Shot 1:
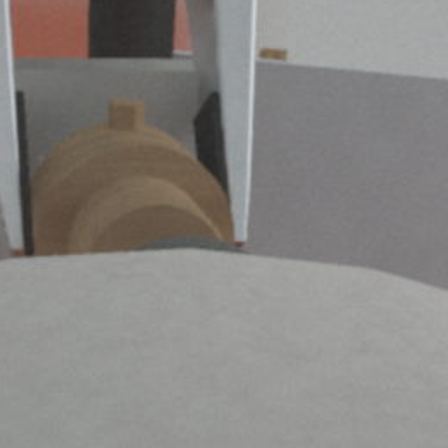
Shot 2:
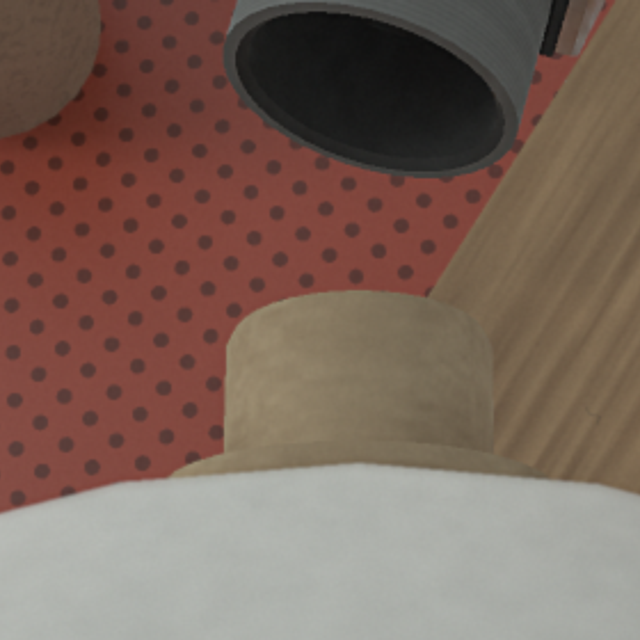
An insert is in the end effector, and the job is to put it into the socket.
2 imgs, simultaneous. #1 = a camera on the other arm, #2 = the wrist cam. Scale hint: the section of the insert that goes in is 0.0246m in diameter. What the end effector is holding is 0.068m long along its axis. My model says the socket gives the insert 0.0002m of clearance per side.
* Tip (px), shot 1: (156, 274)
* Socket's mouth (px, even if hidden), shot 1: (188, 340)
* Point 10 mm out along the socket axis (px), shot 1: (189, 314)
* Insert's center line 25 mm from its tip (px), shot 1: (127, 227)
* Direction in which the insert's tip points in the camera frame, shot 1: [0.23, 0.38, -0.90]
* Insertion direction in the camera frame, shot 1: [-0.03, 0.34, -0.94]
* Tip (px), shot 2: (359, 342)
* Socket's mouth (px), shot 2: (369, 99)
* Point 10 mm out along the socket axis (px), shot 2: (342, 192)
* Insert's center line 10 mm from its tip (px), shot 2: (358, 445)
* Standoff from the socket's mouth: 0.0246 m
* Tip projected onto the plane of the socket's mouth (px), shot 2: (425, 105)
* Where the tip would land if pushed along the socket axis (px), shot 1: (148, 329)
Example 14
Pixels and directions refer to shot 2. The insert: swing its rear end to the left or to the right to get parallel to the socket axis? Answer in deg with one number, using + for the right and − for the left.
-14
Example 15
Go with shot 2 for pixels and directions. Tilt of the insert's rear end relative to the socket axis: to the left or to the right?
Right
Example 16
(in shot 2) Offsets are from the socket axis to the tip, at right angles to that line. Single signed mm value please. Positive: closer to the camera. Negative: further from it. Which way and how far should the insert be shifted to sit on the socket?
-2.0
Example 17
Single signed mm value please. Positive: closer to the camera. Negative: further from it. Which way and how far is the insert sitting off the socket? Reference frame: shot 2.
2.0
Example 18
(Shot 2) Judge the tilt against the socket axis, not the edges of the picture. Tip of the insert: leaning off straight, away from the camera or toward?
Away
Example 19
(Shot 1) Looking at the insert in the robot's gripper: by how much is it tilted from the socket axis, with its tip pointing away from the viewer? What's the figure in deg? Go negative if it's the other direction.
2
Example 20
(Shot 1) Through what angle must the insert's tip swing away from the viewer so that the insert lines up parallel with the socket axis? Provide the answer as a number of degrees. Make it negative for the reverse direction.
-2
